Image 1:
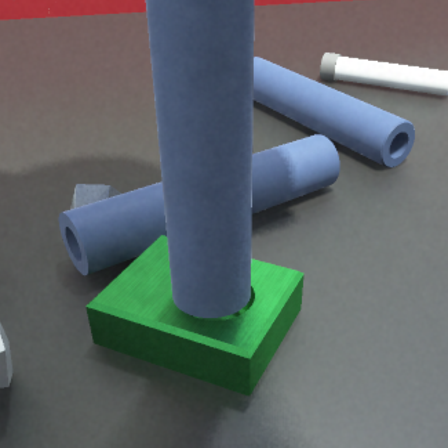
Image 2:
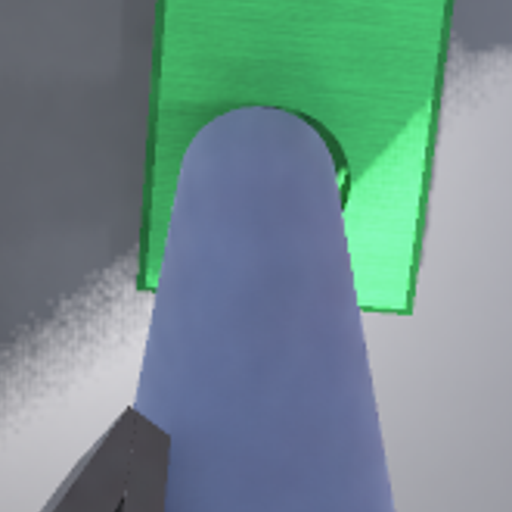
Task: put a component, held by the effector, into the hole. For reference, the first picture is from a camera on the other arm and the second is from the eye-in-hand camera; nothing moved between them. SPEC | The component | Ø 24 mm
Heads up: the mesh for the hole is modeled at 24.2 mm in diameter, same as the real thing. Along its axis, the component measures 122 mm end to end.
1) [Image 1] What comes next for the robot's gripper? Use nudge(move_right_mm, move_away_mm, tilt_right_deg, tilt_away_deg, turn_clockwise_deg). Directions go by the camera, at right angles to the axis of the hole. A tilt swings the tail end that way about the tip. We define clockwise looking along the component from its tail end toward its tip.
nudge(1.4, 1.8, 0, -1, 0)

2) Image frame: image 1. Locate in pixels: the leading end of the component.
[211, 293]

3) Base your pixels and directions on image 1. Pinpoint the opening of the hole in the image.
[216, 295]

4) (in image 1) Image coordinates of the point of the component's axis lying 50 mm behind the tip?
[205, 135]

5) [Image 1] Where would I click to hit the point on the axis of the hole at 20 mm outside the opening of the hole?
[214, 240]

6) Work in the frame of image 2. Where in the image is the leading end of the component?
[257, 183]

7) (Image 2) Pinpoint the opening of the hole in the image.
[272, 183]

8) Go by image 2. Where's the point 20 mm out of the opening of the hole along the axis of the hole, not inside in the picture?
[271, 224]

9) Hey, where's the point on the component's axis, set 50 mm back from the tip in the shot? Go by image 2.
[256, 303]

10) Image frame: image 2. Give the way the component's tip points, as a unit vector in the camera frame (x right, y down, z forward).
[-0.04, -0.30, 0.95]

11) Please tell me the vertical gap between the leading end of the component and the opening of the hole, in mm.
2 mm

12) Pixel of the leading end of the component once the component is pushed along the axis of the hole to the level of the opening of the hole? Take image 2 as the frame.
[258, 179]

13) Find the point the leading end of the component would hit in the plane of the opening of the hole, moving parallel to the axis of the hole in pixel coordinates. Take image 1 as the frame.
[212, 299]

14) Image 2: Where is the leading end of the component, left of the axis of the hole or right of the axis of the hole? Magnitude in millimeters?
left, 2 mm

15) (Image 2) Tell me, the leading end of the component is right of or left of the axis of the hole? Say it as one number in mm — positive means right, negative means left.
-2
